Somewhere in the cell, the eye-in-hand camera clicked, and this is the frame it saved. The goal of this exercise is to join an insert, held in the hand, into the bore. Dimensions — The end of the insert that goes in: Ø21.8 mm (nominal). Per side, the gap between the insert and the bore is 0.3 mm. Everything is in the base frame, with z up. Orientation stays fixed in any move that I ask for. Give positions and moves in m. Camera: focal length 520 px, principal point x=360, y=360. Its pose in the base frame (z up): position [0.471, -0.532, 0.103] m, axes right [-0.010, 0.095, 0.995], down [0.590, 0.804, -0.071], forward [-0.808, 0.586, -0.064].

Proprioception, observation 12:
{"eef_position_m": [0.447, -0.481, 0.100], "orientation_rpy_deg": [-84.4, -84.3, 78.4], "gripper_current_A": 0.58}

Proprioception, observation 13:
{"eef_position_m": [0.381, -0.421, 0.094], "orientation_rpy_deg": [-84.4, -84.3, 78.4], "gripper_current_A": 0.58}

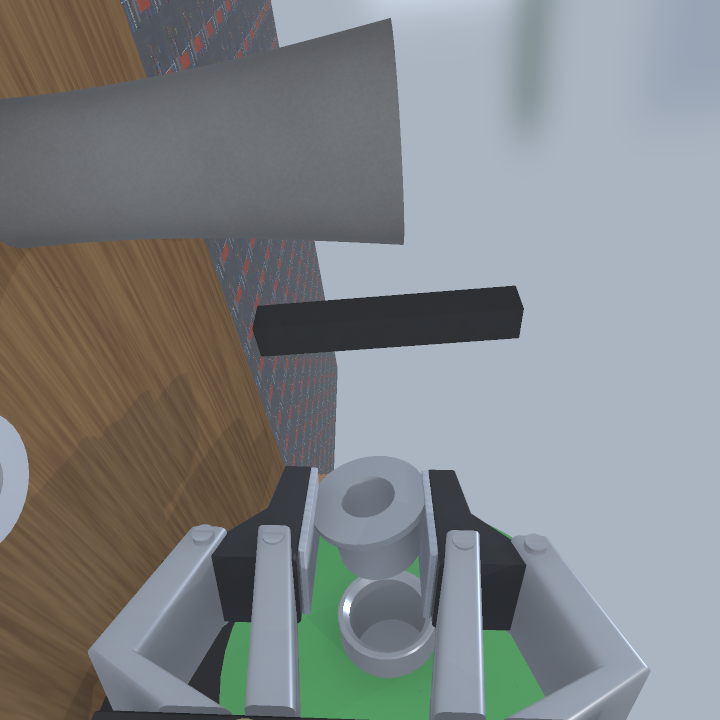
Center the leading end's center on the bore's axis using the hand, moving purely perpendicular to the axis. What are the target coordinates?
[0.381, -0.421, 0.094]
